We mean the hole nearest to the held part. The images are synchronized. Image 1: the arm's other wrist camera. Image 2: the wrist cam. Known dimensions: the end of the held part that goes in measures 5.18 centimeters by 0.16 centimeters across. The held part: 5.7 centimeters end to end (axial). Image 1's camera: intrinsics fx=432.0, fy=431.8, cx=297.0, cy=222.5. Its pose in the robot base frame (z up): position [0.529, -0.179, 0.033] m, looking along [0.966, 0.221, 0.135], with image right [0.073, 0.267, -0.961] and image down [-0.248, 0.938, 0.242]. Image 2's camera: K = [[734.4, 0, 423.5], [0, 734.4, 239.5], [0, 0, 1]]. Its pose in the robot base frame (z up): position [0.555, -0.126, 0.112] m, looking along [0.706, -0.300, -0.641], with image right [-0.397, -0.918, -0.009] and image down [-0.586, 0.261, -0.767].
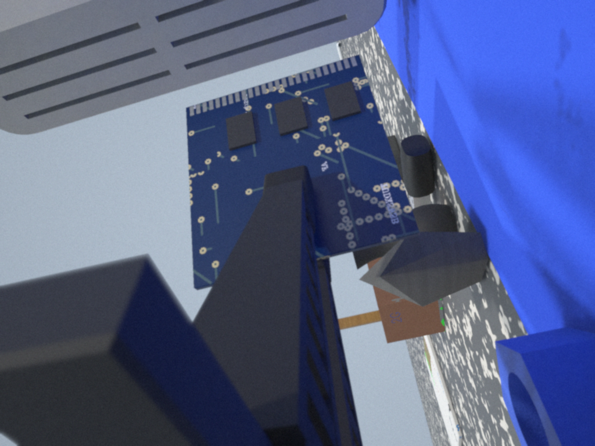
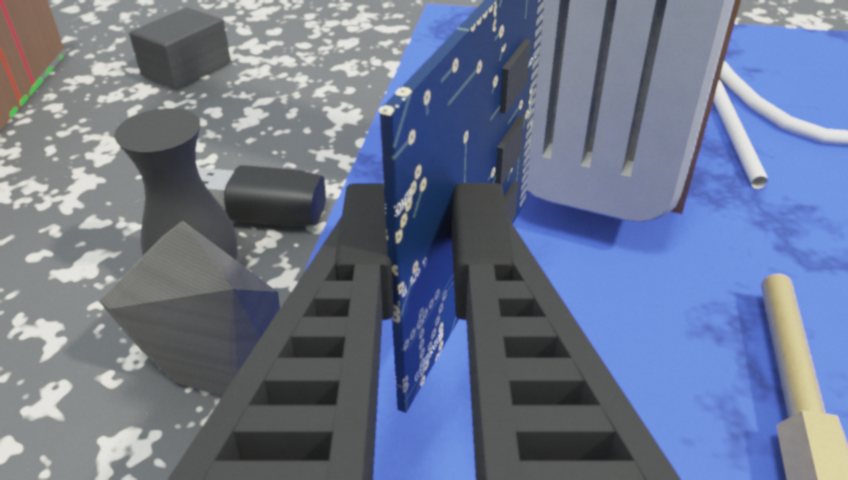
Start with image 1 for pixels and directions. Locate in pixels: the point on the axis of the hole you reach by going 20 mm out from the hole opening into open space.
(271, 88)
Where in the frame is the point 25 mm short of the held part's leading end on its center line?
(283, 151)
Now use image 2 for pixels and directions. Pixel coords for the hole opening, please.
(559, 47)
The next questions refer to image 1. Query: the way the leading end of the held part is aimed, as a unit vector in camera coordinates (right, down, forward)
[-0.16, -0.86, 0.49]
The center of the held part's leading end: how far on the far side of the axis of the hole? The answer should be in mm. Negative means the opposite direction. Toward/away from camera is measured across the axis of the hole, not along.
-0.1
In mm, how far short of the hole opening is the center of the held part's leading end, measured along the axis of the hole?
17.9 mm
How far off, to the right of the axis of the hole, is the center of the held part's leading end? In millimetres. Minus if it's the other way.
0.0
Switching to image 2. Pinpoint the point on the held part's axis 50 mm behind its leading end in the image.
(417, 255)
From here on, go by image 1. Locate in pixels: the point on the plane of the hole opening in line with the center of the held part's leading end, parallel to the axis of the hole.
(264, 42)
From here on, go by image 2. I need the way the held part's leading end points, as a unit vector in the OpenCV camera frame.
[0.41, -0.60, 0.69]
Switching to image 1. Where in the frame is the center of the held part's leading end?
(270, 83)
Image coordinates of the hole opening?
(263, 42)
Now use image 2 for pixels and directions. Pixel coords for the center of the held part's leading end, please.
(532, 87)
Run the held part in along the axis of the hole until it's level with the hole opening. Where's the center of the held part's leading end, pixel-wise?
(559, 47)
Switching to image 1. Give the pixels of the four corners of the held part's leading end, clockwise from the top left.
(187, 106), (356, 54), (357, 59), (190, 110)
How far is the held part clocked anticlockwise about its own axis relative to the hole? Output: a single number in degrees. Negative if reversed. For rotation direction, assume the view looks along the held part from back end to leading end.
0
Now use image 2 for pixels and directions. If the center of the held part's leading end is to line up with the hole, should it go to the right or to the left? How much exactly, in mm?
Left, 0.1 mm
